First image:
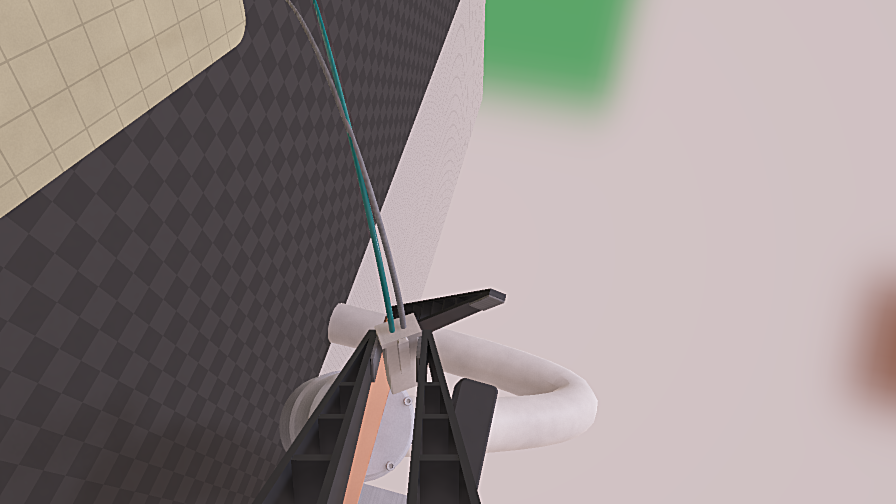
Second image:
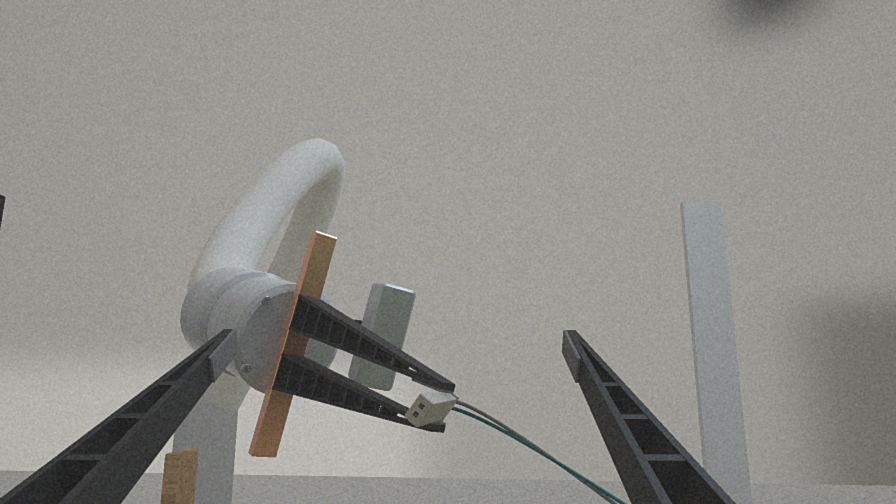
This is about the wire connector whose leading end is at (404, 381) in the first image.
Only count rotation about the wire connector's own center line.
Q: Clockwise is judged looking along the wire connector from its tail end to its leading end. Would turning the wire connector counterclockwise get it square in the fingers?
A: No
